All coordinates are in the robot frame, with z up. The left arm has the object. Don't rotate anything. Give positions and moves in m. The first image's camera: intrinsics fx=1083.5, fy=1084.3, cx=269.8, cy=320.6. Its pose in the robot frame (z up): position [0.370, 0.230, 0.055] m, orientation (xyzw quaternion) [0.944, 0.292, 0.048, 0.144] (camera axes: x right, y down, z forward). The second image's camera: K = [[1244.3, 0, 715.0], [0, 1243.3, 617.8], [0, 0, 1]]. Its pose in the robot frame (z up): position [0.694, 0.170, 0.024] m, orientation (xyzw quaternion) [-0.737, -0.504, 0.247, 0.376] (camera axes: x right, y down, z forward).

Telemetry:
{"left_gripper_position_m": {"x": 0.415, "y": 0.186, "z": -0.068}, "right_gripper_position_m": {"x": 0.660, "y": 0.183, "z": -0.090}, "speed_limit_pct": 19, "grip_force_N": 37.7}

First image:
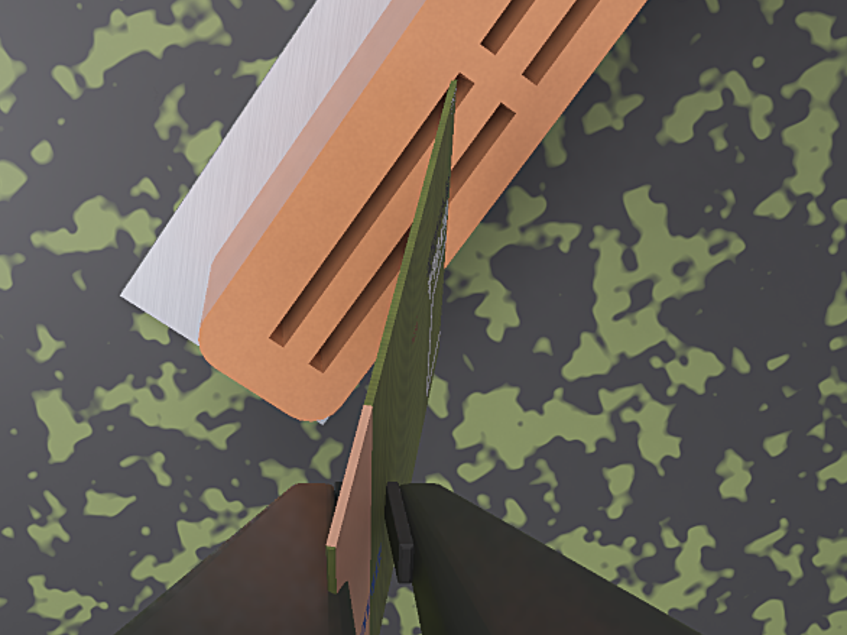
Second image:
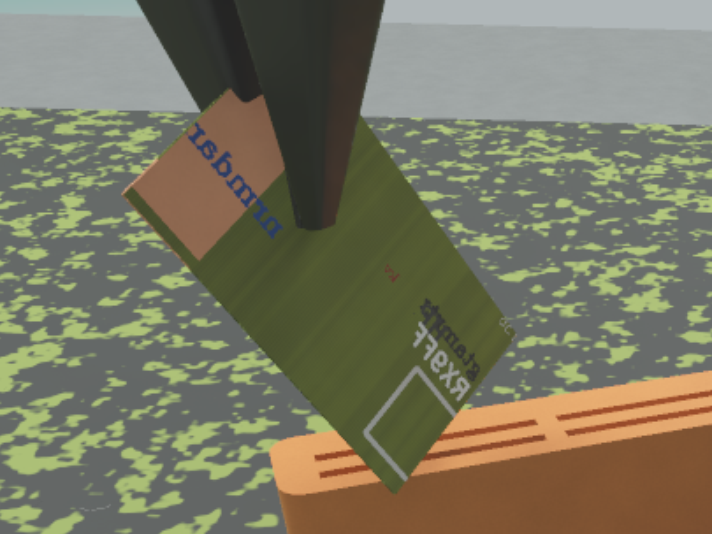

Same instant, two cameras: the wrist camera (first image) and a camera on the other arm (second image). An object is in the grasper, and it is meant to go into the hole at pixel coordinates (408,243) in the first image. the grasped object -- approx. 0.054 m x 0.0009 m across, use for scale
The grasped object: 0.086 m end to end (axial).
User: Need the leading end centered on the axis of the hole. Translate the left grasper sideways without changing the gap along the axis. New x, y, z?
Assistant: {"x": 0.414, "y": 0.179, "z": -0.068}
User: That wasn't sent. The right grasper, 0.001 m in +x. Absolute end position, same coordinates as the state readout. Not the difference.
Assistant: {"x": 0.661, "y": 0.183, "z": -0.090}
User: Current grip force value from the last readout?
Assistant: 37.7 N
